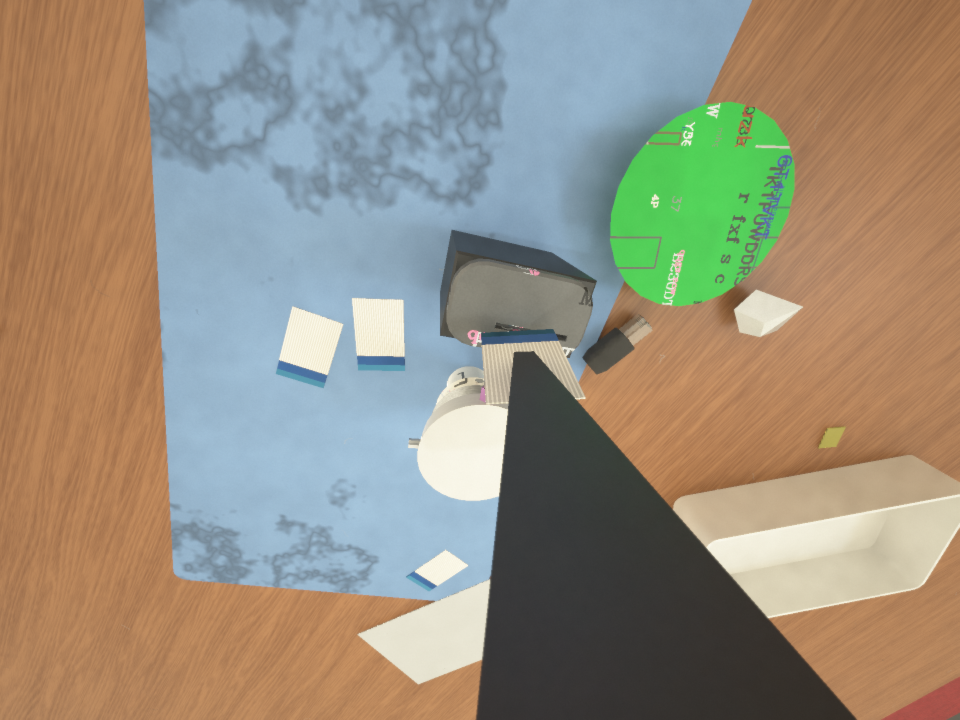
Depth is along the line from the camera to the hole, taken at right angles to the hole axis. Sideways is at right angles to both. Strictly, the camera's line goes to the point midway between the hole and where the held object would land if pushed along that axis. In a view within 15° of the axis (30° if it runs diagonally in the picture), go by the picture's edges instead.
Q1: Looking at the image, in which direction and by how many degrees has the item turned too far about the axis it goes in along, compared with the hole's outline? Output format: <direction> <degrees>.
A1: counterclockwise 16

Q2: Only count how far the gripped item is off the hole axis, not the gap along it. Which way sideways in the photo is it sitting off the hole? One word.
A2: left

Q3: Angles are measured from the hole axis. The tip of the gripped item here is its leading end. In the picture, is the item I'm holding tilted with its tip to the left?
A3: No

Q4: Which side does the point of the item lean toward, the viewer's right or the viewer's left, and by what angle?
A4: The viewer's right, 5°

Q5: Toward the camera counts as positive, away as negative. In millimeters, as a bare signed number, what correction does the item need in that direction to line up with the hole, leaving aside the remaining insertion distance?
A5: -4

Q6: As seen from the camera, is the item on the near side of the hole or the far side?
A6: near
